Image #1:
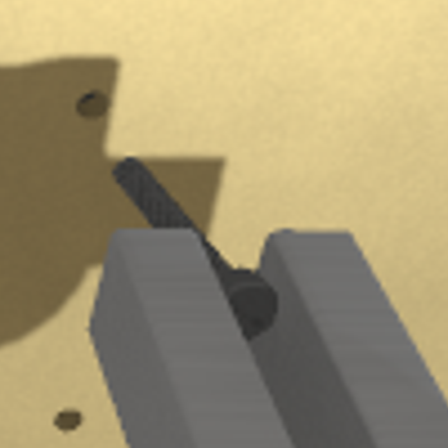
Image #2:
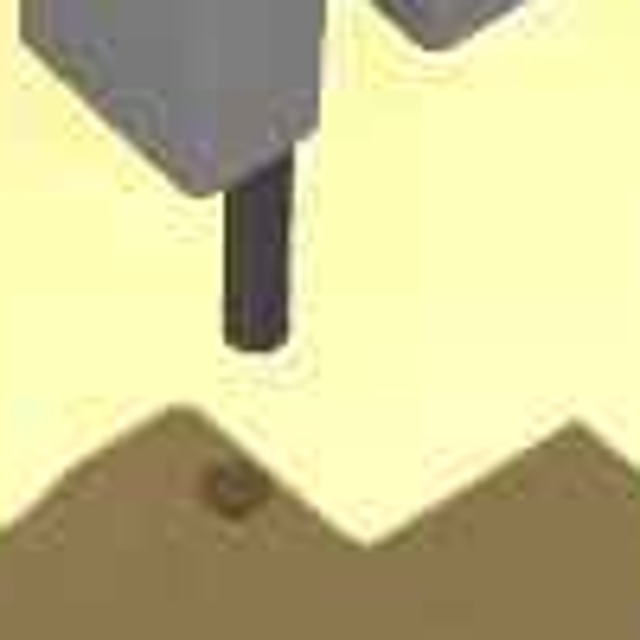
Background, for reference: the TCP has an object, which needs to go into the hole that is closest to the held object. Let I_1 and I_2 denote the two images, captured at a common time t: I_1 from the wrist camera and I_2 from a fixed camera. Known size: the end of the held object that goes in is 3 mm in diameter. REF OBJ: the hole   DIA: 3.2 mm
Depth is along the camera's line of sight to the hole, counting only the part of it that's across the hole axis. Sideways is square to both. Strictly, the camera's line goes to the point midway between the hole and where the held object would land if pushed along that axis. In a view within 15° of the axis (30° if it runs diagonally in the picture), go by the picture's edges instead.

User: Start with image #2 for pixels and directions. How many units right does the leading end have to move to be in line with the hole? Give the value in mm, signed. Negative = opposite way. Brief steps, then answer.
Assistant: Leading end at (255, 335), hole at (234, 489)
Gap along the axis ≈ 10.0 mm
Pushed straight in, it lands at (249, 492)
Its miss has a component of 14.7 px right
Scale that way ≈ 23.18 px/mm
Offset = 14.7 / 23.18 = 0.6 mm
So: -0.6
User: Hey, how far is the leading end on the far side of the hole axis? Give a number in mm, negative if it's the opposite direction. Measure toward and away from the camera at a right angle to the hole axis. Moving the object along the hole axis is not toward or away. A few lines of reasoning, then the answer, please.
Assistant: Image #2: leading end at (255, 335), hole at (234, 489)
Image #1: leading end at (127, 170), hole at (93, 105)
Let g be the gap along the axis, d the offset away from image #2's camera, and s the offset to the right in image #2
s ≈ 0.6 mm
In image #2 it looks 6.6 mm out along the axis: 0.67 g + 0.75 d = 6.6
In image #1 it looks 0.0 mm across the axis (right is positive): 0.96 d + 0.28 s = 0.0
Solving: g = 10.0 mm, d = -0.2 mm
So: -0.2
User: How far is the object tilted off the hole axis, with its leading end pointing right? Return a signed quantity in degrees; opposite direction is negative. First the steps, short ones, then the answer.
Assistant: Leading end at (255, 335)
10 mm back along its center line: (259, 150)
If it were straight, that would be at (263, 171)
The difference has a component of 5.0 px left
At about 24.09 px/mm, that's 5.0 / 24.09 = 0.2 mm
Its back end leans asin(0.2 / 10) = 1° that way, so its leading end points right
So: +1
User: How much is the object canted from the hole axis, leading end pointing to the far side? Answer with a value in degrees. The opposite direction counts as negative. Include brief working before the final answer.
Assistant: If it were straight, the object would be seen about 43° from end-on
It's seen about 50° from end-on
Its back end leans 50 - 43 = 7° to the far side, so its leading end points to the near side
So: -7
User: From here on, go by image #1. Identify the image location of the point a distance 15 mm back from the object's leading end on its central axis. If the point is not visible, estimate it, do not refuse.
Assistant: (198, 256)
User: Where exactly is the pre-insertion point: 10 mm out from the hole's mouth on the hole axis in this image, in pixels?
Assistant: (124, 165)
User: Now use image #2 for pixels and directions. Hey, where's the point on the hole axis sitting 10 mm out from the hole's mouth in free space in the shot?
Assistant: (241, 332)
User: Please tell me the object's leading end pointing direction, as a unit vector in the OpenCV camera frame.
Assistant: [0.04, 0.79, 0.61]
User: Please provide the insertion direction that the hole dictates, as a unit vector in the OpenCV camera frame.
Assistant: [0.03, 0.70, 0.71]
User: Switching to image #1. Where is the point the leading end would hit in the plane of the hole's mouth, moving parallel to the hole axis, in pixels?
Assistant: (95, 110)
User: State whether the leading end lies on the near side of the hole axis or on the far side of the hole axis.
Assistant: Far side
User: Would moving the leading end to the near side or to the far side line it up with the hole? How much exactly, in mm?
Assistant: 0.6 mm to the near side
